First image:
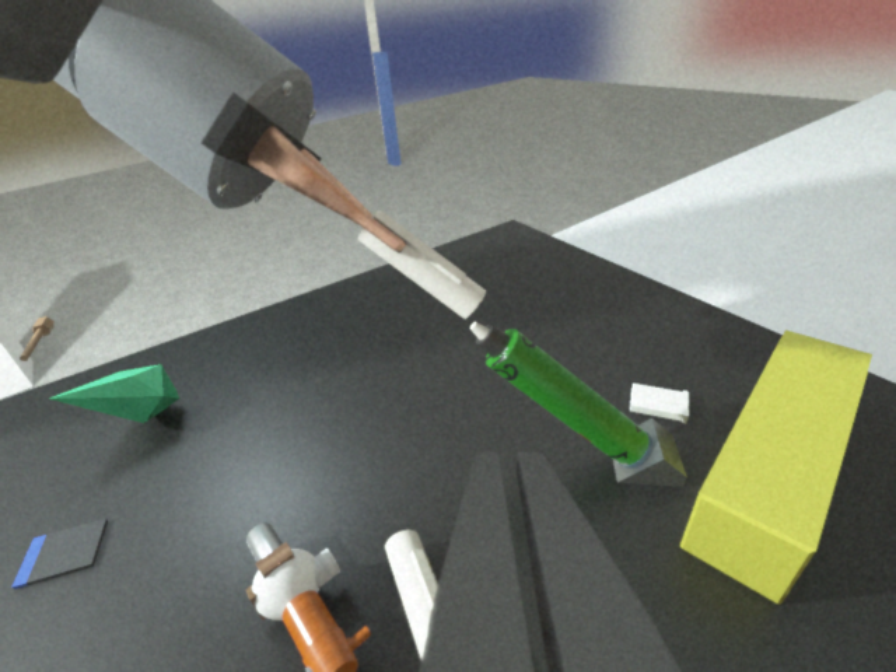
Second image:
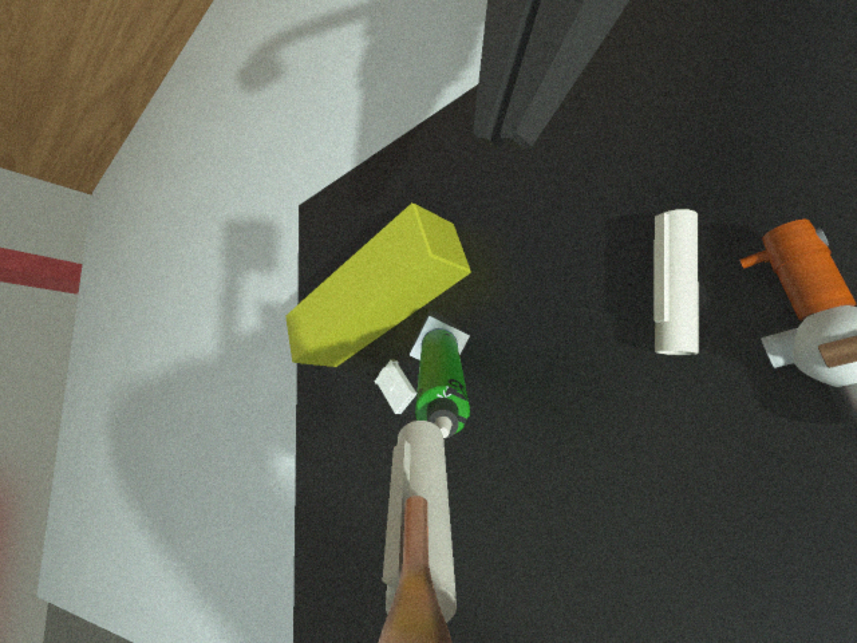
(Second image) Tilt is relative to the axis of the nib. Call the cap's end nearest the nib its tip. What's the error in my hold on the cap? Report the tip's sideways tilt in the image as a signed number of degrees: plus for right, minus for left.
-2°
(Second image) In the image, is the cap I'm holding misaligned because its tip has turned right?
No
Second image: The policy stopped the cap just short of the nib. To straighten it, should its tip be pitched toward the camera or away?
Its tip should be pitched away from the camera.
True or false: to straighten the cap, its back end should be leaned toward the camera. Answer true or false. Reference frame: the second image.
true
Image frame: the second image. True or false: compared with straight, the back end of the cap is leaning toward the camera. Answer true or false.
false
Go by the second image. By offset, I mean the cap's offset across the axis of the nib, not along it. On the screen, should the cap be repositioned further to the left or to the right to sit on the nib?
It should be repositioned further to the right.
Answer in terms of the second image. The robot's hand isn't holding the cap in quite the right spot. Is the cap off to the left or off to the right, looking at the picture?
It's off to the left.
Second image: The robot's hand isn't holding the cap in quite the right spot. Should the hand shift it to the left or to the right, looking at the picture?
It should shift it to the right.
